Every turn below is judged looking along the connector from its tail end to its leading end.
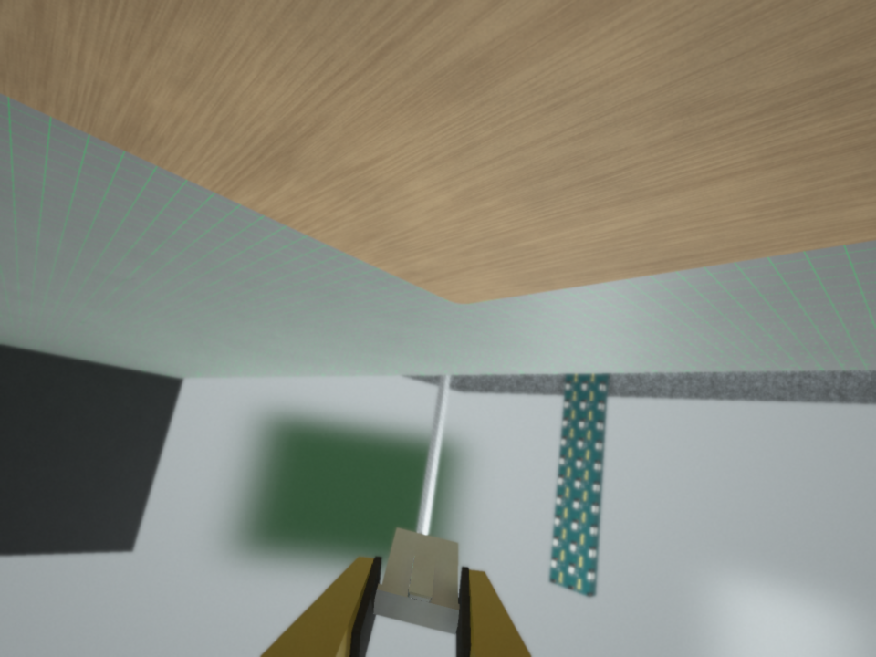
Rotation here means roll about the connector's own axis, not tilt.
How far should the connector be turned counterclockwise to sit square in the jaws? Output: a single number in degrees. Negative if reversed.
+8

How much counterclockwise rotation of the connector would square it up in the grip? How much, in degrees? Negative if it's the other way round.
+8
